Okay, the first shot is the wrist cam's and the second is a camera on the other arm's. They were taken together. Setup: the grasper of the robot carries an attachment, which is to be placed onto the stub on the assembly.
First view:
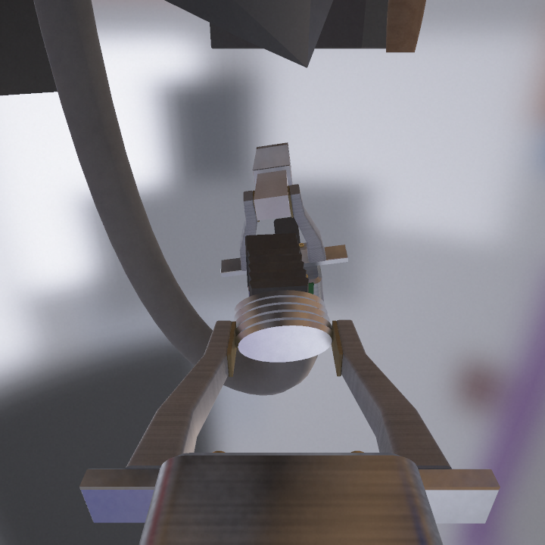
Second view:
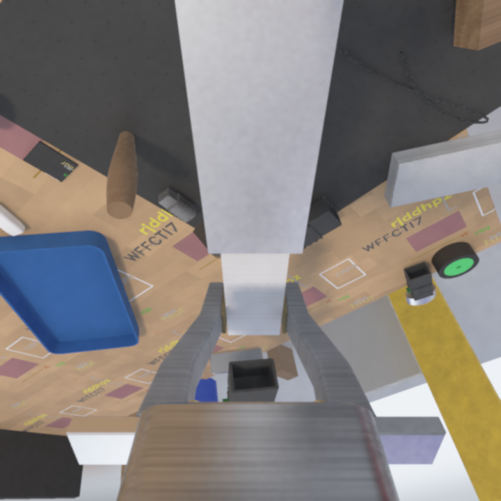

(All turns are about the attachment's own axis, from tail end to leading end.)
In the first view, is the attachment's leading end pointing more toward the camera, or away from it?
Away
